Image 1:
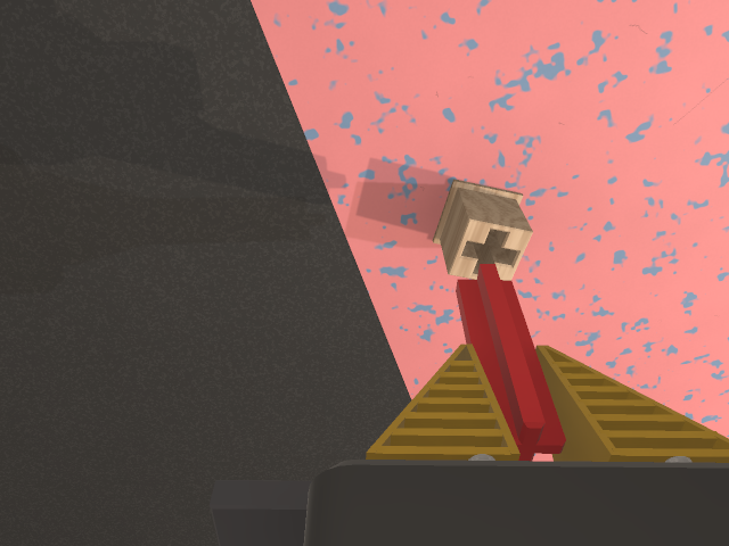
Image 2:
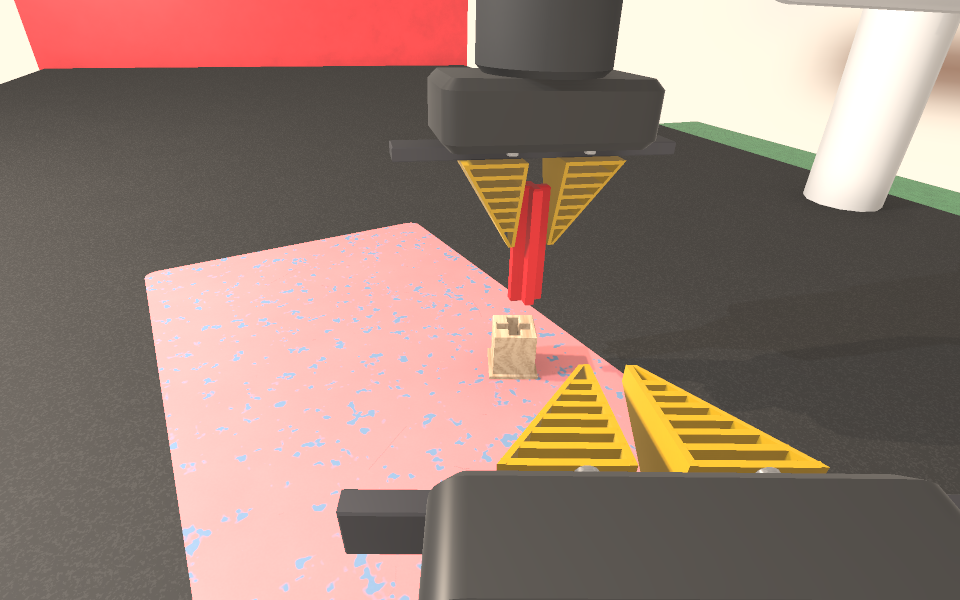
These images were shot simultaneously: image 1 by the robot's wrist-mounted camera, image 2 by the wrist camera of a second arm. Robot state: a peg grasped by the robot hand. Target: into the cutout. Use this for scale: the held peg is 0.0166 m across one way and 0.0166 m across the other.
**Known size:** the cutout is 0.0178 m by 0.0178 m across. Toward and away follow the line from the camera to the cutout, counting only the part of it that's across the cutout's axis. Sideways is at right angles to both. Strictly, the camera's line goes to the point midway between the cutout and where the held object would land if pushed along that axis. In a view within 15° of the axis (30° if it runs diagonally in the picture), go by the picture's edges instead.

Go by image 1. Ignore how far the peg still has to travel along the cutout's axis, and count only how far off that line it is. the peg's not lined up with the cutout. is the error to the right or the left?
to the left

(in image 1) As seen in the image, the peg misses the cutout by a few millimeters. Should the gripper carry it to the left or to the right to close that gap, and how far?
To the right, 5 mm

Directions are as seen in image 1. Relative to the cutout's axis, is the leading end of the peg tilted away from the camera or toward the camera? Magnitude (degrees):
toward, 2.5°

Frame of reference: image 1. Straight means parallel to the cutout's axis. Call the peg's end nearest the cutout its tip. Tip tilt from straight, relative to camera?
2.5° toward the camera.

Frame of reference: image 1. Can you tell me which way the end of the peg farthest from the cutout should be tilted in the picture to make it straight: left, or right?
Right

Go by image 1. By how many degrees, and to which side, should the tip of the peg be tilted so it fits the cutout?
1.9° to the left

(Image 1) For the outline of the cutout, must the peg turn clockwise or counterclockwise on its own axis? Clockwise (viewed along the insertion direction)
clockwise

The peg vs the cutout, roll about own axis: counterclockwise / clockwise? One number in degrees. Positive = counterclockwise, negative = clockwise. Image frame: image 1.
11.6
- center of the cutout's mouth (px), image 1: [489, 254]
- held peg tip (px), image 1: [483, 284]
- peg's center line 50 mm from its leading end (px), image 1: [518, 413]
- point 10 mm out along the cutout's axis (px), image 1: [496, 271]
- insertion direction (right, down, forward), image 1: [-0.01, -0.55, 0.83]
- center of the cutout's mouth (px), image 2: [514, 325]
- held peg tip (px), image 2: [524, 298]
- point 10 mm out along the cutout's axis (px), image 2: [515, 309]
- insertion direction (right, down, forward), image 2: [-0.03, 0.87, 0.49]
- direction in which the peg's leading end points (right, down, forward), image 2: [-0.03, 0.90, 0.44]
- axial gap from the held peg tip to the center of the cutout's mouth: 15 mm
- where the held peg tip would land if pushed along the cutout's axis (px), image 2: [522, 322]
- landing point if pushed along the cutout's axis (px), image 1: [474, 258]

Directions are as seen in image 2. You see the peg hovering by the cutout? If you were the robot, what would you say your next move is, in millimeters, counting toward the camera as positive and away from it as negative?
+3 mm

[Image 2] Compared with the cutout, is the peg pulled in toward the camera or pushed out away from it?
Pushed out
